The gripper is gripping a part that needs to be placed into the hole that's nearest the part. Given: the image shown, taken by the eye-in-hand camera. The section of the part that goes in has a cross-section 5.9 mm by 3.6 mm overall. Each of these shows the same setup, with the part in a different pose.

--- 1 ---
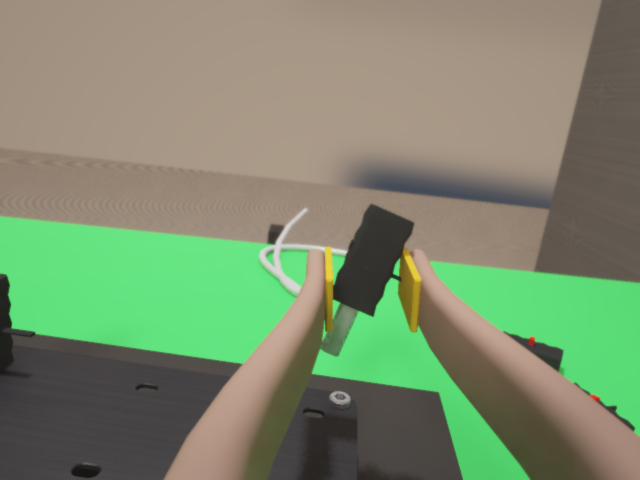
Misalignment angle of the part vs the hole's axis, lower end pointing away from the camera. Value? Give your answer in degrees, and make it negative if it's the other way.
-13

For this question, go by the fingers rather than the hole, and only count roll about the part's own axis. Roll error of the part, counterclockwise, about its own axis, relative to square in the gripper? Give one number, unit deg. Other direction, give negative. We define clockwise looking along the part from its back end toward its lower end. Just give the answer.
-1

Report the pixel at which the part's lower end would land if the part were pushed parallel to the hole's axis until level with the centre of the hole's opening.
(320, 412)

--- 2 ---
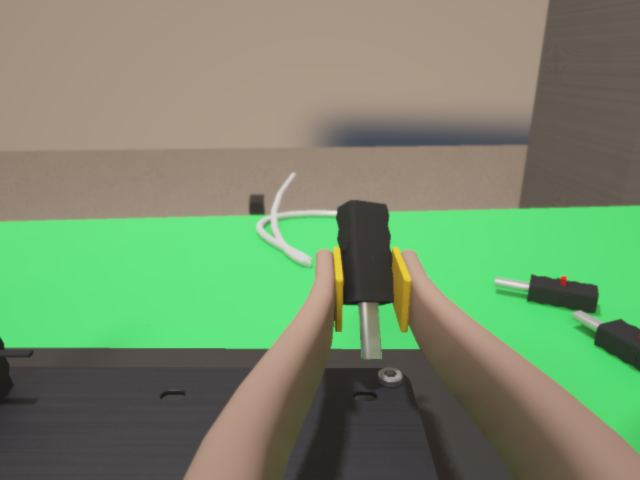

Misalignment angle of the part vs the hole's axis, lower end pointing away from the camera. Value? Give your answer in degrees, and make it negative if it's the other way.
-34

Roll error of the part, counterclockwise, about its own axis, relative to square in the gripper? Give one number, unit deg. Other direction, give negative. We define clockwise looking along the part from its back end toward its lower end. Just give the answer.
28

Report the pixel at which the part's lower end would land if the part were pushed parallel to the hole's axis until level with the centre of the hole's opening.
(370, 381)

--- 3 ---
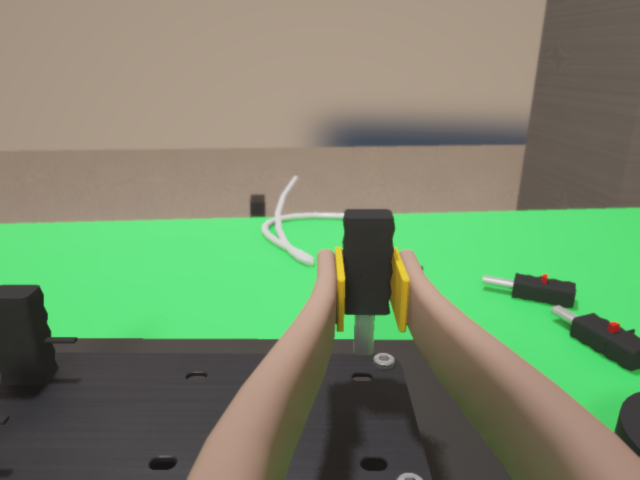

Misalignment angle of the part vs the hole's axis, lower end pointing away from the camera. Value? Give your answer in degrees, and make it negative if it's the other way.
0

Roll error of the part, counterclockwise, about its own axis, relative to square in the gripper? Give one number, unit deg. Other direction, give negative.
0

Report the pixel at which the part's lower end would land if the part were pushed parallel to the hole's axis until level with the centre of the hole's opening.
(362, 376)
